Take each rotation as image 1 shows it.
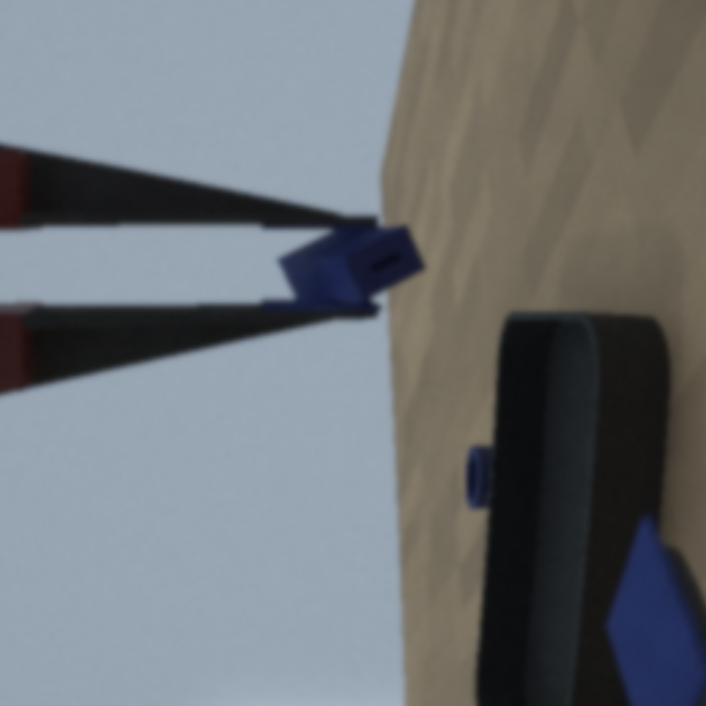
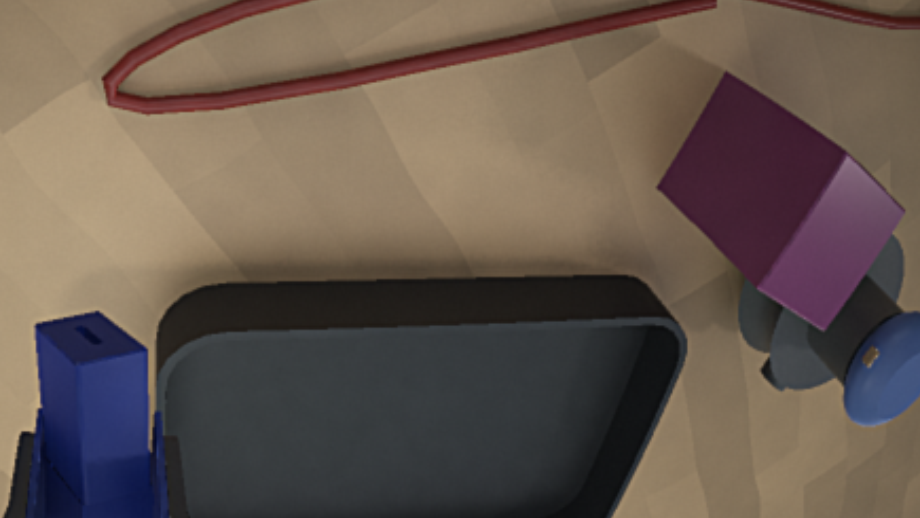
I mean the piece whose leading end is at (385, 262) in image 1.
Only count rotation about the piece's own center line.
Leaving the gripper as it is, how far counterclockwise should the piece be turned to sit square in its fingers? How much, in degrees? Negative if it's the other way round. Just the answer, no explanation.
-25.0
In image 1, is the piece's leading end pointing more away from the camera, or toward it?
toward
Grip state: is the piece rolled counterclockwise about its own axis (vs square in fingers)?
yes
